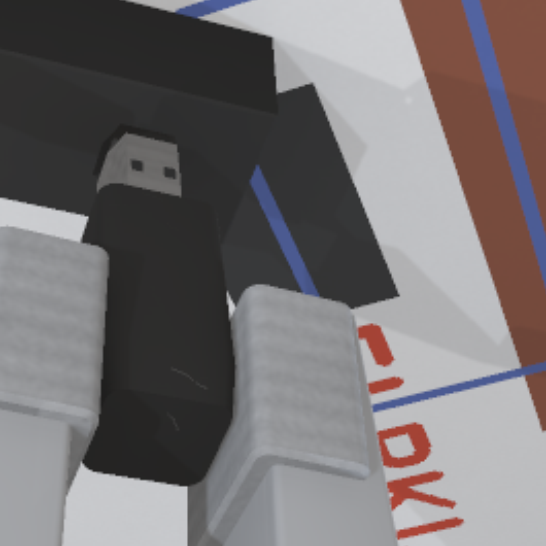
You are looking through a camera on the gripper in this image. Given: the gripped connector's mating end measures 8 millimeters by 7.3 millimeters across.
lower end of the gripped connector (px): (141, 164)
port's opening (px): (138, 157)
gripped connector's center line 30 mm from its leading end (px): (152, 358)
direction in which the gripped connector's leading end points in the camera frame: [-0.08, -0.65, 0.75]
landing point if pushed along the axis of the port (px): (142, 148)
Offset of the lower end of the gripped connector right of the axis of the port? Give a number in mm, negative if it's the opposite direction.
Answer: +0.3
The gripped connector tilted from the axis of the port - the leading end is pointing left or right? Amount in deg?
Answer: left, 3°
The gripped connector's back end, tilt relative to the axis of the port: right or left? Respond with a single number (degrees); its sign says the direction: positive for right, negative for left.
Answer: +3
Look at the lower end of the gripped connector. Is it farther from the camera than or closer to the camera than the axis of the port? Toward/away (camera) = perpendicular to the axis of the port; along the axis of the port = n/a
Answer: closer
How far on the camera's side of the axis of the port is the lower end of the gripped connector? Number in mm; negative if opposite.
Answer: +1.2
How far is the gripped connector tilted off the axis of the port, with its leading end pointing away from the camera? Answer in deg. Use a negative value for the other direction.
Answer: +4
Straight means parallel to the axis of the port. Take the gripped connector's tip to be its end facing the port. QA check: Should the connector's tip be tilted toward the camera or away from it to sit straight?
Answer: The tip should be tilted 4° toward the camera.
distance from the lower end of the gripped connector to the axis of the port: 1.3 mm
